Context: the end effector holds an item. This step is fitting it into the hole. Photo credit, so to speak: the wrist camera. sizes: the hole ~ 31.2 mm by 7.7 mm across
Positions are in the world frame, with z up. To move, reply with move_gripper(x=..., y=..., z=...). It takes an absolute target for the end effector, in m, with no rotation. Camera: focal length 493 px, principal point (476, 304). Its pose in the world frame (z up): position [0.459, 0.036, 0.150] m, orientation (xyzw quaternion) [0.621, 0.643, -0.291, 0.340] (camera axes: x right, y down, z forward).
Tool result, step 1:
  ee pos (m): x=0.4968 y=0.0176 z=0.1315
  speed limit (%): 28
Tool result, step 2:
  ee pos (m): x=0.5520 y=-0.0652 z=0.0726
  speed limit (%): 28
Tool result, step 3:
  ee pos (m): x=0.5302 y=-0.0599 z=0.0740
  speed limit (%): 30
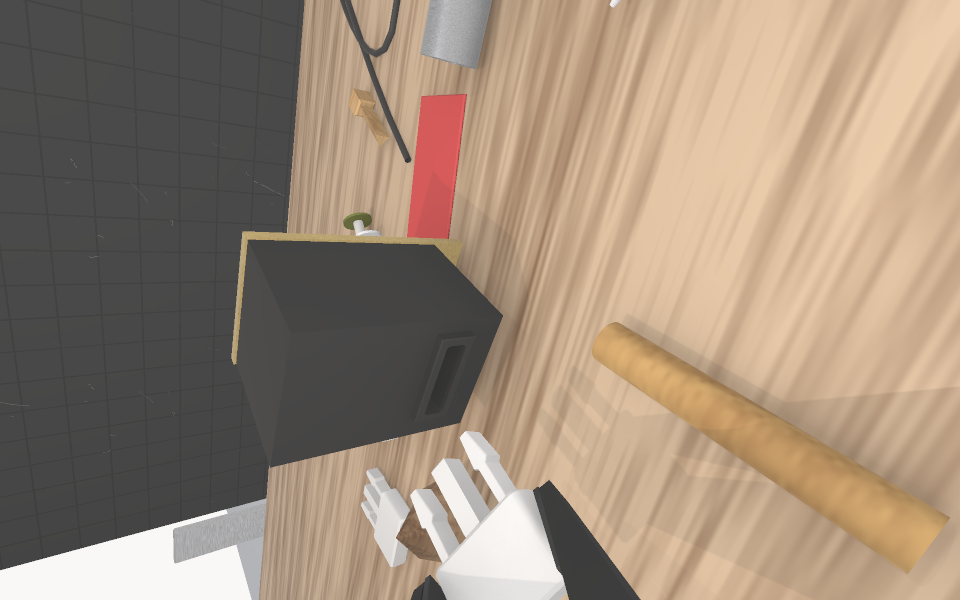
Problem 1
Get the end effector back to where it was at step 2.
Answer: move_gripper(x=0.5520, y=-0.0652, z=0.0726)
